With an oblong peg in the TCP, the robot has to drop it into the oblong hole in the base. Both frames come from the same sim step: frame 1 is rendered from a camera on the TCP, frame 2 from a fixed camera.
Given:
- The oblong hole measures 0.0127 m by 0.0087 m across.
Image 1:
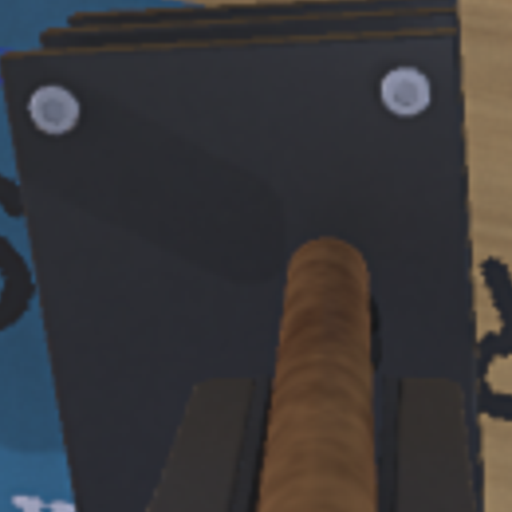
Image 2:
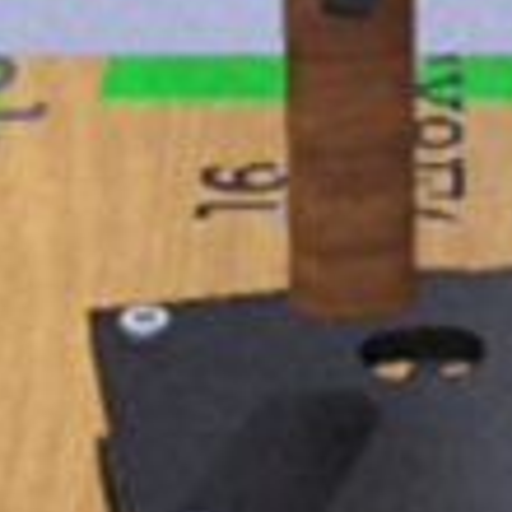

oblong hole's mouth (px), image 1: (341, 333)
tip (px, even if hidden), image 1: (328, 293)
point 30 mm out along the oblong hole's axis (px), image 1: (315, 443)
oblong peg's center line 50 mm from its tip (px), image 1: (320, 502)
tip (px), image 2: (352, 300)
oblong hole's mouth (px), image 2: (422, 350)
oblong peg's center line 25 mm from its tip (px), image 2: (350, 62)
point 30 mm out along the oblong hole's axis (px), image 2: (428, 80)
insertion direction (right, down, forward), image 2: [0.08, 0.84, 0.53]
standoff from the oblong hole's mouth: 7 mm
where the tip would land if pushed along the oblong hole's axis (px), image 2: (352, 359)
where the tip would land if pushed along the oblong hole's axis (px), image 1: (334, 273)
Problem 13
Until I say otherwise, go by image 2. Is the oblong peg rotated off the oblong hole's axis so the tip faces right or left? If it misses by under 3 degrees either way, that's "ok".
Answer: ok
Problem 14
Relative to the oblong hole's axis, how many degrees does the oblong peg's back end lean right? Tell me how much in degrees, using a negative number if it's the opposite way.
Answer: -1
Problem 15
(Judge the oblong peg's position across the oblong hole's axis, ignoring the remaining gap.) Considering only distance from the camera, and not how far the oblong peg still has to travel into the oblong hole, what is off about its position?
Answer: It is too close to the camera
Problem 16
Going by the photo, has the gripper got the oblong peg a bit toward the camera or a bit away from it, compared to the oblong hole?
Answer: A bit toward the camera, 2 mm.
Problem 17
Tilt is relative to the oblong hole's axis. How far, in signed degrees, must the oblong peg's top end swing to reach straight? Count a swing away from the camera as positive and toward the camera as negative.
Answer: -4°
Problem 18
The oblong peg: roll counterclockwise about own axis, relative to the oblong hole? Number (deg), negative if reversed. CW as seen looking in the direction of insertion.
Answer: -3
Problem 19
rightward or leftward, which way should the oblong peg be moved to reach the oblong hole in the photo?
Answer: rightward
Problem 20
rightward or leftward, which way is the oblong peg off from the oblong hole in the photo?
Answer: leftward
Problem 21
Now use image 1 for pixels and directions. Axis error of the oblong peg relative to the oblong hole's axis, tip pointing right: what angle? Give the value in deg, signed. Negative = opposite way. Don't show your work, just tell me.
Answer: -4
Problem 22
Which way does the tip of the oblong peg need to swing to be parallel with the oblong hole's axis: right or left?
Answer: right
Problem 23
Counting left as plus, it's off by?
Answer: 2 mm
